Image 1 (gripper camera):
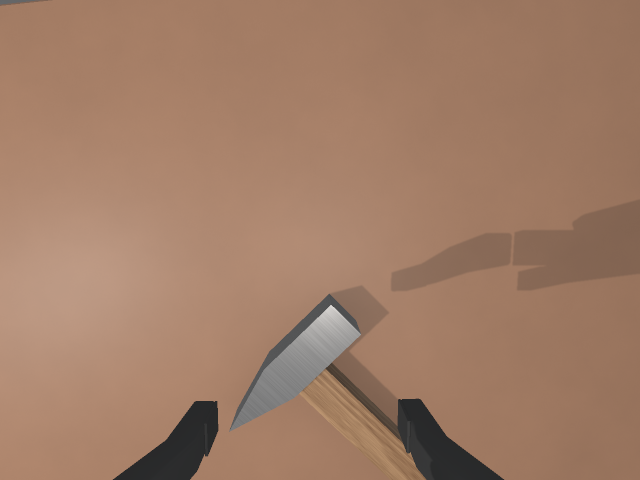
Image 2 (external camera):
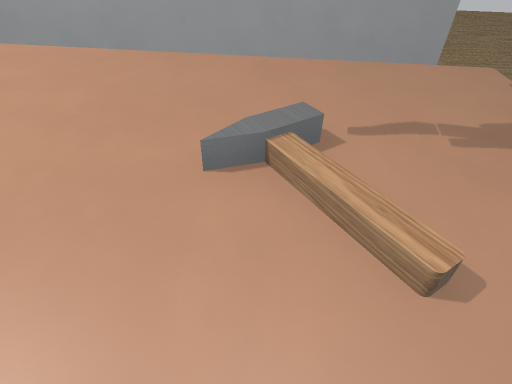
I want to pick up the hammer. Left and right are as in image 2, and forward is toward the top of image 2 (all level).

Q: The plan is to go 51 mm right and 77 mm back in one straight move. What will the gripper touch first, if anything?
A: Nothing
